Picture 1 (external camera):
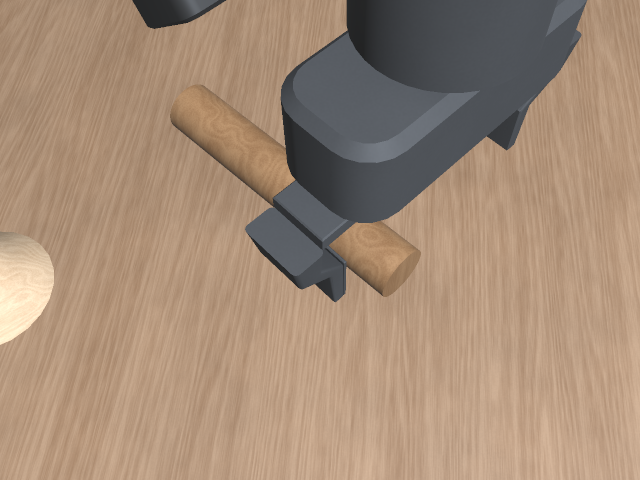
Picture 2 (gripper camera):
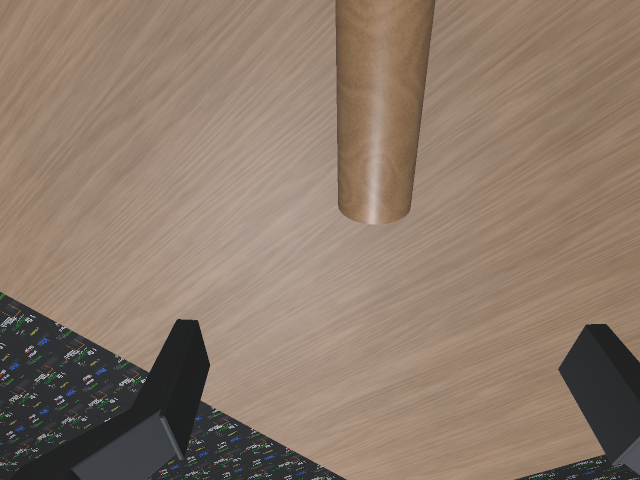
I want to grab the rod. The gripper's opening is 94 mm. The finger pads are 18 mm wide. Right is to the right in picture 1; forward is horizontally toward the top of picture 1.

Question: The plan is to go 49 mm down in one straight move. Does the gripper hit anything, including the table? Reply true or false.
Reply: false
